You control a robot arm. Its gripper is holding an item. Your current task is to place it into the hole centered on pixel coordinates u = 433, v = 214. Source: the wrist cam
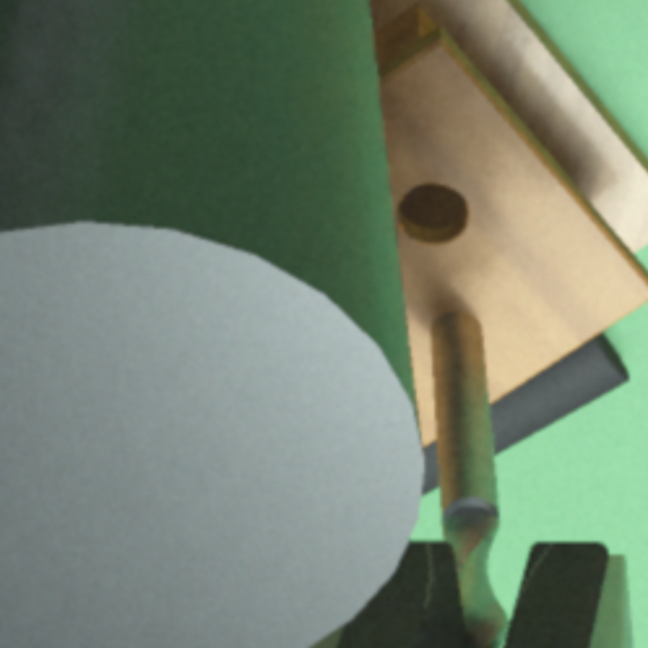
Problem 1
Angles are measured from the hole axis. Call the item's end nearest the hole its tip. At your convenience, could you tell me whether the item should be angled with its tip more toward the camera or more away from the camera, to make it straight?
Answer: Away
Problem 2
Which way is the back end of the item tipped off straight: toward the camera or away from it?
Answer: The back end is tipped away from the camera.
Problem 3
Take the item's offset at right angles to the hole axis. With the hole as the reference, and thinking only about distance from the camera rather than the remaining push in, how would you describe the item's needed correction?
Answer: Closer to the camera
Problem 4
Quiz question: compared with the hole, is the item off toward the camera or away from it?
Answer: Away from it
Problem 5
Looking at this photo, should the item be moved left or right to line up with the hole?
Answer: It should be moved left.
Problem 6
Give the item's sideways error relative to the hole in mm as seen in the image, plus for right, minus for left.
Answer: +1.0 mm
